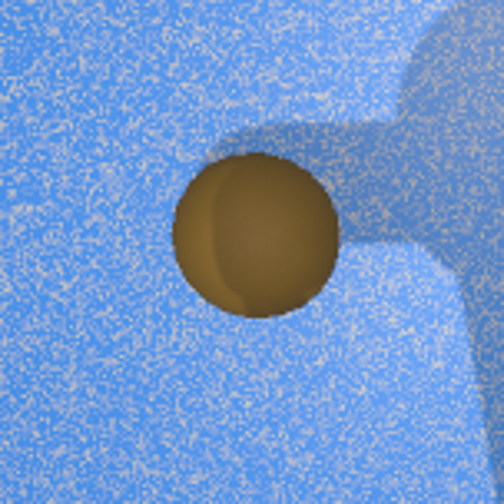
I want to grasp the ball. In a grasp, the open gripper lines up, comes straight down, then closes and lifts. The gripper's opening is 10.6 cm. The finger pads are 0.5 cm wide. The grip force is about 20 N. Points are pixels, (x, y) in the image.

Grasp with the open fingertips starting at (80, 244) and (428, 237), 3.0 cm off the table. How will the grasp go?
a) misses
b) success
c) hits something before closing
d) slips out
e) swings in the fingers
b
